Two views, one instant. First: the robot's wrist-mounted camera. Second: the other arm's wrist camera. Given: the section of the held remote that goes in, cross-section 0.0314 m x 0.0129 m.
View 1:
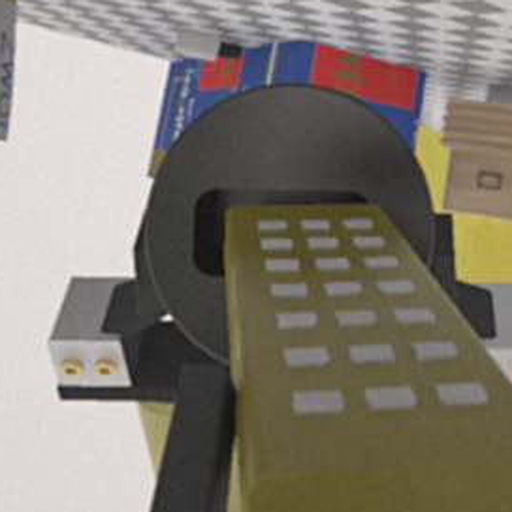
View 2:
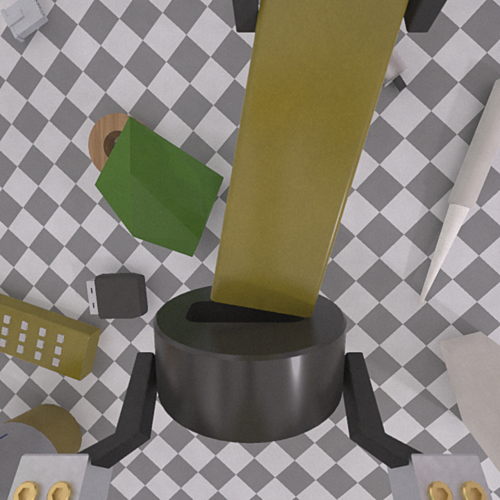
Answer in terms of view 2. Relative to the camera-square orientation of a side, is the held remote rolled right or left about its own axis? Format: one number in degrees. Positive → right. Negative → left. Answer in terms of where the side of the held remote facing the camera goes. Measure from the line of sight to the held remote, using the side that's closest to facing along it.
7.4
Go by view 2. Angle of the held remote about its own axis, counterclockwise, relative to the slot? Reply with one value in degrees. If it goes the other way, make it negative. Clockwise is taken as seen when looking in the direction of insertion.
0.0
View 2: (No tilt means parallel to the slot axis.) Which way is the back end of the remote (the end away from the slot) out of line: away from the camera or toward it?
Toward it
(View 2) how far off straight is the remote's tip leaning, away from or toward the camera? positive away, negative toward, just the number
+10.5°
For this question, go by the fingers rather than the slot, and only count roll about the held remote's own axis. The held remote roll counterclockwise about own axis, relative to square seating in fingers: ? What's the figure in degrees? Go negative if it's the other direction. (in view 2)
-1.0
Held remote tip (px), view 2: (261,299)
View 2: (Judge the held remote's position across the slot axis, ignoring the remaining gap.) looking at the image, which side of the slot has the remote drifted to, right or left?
right
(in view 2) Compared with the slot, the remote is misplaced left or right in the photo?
Right
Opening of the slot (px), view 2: (245,310)
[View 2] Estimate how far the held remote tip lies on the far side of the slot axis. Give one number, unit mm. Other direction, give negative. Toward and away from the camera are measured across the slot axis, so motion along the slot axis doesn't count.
0
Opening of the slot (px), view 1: (281,233)
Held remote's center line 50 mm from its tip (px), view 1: (338,326)
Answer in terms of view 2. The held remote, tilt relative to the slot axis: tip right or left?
Left
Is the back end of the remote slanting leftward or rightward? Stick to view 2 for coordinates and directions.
It slants rightward.
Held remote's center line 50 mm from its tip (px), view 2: (299,135)
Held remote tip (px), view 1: (304,236)
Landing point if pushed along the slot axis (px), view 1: (306,234)
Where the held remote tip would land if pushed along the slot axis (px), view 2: (261,310)
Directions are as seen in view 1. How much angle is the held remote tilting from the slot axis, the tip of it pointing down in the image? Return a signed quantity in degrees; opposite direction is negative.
-10.6
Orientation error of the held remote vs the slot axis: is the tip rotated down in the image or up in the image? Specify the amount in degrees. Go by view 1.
Up, 10.6 deg
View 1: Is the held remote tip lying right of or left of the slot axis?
Right
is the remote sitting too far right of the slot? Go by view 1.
yes
